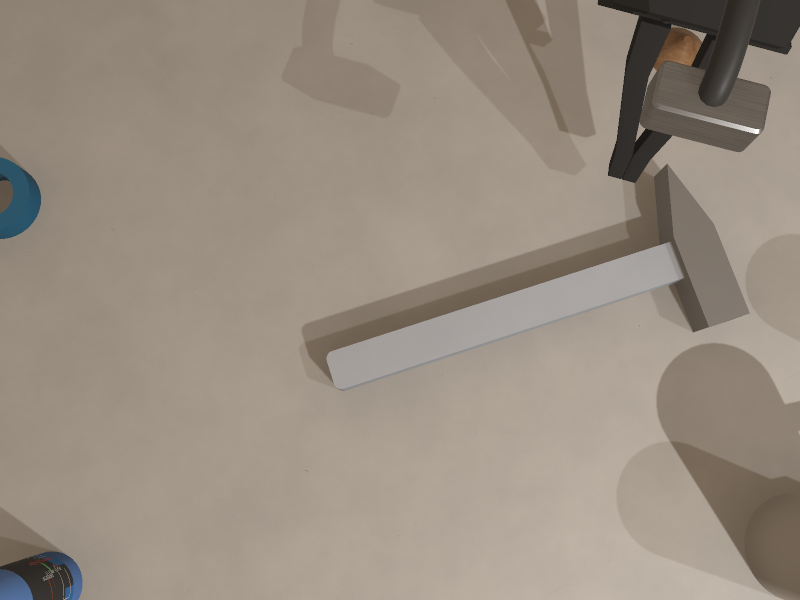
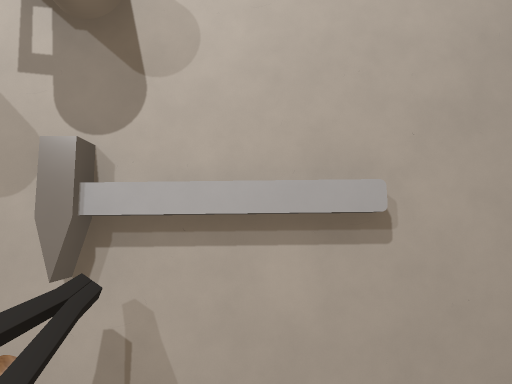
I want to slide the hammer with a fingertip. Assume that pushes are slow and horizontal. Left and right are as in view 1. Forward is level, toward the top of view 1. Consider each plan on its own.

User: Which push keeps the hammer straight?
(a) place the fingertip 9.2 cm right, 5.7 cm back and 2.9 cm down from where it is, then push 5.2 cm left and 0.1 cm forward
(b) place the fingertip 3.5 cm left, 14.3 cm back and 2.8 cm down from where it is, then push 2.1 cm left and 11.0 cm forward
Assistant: (a)

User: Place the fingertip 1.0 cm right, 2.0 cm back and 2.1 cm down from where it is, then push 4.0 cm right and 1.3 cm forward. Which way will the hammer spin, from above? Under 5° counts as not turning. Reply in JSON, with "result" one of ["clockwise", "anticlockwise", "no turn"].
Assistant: {"result": "clockwise"}

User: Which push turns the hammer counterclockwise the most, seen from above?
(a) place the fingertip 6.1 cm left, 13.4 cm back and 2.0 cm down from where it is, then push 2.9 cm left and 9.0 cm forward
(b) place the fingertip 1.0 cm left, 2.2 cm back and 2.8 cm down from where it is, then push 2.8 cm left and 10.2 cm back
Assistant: (b)

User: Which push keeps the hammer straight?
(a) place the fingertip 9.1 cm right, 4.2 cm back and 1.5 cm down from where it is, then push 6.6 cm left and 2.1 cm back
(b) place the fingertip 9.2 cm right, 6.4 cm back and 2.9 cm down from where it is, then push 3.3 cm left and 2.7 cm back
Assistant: (a)

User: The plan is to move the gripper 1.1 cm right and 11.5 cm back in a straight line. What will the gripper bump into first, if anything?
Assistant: Nothing
